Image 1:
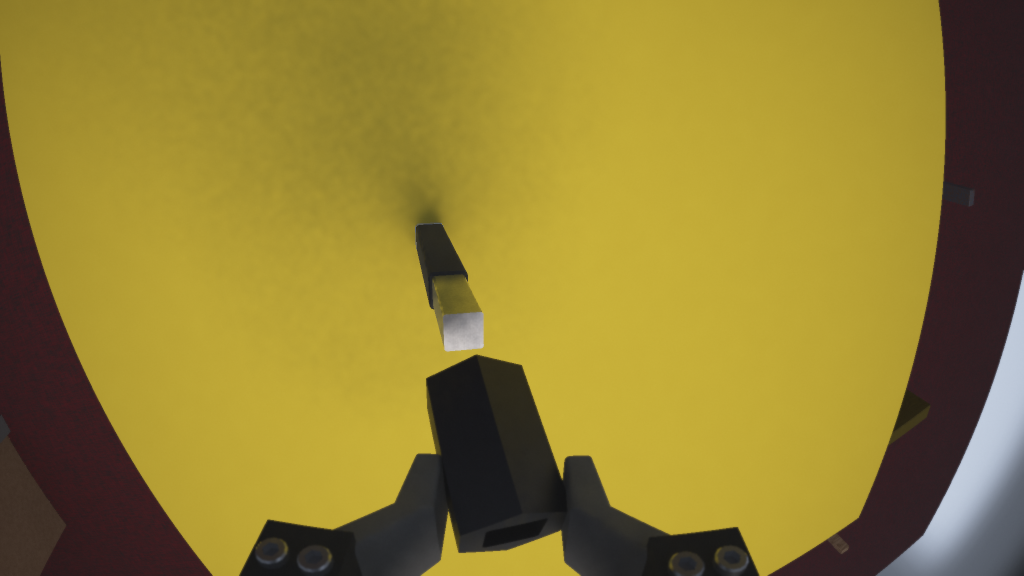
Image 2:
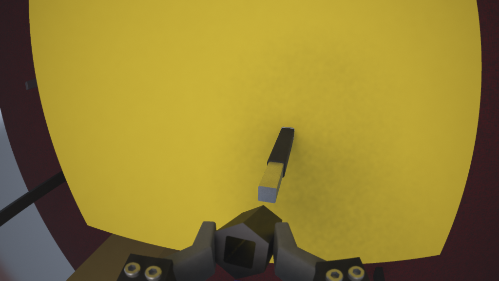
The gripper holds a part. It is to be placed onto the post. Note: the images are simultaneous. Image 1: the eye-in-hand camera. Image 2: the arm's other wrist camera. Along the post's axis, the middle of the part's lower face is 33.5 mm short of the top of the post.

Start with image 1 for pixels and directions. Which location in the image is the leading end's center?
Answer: (472, 386)

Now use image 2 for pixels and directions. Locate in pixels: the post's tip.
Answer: (266, 194)

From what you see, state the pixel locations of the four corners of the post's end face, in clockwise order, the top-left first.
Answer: (258, 185), (276, 188), (275, 203), (257, 200)

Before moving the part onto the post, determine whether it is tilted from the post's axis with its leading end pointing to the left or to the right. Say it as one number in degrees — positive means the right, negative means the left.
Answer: 8

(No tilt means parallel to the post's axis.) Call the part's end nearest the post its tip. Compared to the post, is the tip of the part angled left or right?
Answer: Right.

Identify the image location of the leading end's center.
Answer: (260, 227)

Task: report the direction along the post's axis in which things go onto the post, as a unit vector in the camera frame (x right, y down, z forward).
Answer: [0.25, -0.35, 0.90]

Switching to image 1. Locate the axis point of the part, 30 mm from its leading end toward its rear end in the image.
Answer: (502, 495)

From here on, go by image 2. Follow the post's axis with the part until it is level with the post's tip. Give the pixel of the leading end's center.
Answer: (271, 195)

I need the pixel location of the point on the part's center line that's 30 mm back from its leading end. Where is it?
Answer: (245, 245)

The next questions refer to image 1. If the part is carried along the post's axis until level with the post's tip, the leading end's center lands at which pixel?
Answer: (454, 331)

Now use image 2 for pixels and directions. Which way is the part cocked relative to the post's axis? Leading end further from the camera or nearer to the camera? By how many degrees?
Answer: further, 24 degrees

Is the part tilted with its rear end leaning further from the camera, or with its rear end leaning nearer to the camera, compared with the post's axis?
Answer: nearer

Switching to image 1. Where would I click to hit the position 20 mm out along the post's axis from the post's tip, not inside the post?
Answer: (474, 361)

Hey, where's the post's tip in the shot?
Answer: (463, 331)

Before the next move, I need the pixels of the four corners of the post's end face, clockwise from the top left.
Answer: (442, 314), (483, 311), (483, 348), (444, 351)

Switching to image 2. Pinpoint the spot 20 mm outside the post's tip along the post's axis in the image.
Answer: (260, 212)
